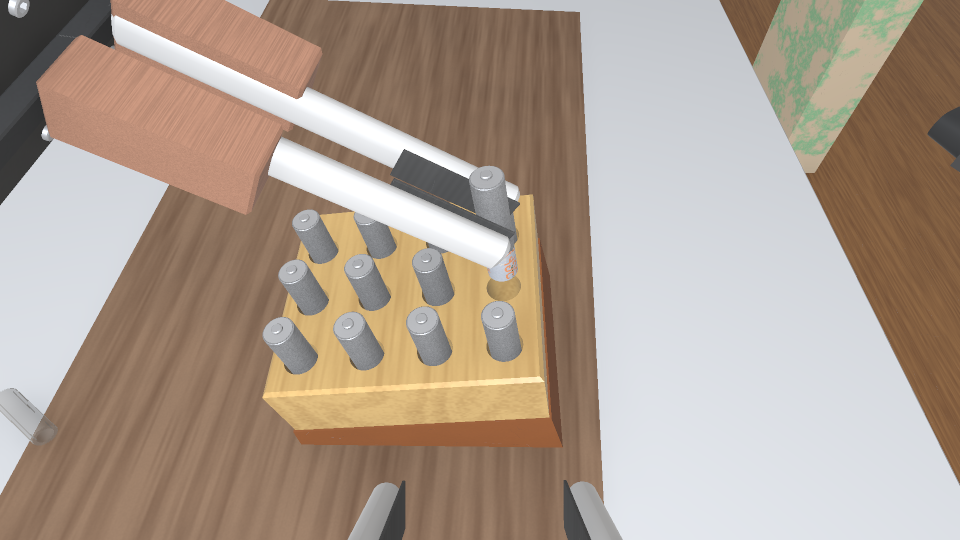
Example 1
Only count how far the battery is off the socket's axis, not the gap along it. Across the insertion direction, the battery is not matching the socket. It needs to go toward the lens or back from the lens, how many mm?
Toward the lens, 2.5 mm.
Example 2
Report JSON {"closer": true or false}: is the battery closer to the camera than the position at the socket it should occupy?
{"closer": false}
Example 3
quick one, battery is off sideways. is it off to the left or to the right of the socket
to the right
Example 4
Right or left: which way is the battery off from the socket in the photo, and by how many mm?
Right, 0.9 mm
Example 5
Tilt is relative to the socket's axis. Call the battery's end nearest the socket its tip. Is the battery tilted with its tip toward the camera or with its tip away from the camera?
It's tilted 2° with its tip toward the camera.
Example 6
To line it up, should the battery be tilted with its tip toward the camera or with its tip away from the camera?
Tilt it 2° with its tip away from the camera.
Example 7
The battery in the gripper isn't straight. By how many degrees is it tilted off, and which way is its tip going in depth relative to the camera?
2°, tip toward the camera
